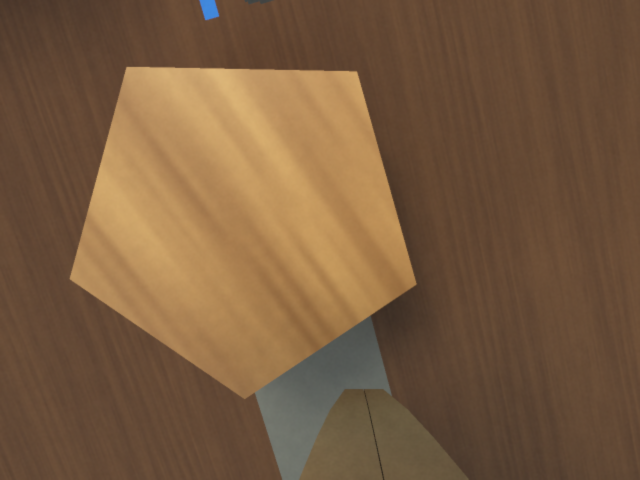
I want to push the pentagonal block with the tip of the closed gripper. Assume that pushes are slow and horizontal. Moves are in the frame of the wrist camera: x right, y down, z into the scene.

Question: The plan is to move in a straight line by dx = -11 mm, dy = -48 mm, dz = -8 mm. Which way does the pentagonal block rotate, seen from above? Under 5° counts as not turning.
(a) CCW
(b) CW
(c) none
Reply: a

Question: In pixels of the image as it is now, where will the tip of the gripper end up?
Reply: (313, 172)

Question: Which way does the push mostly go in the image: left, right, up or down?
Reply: up
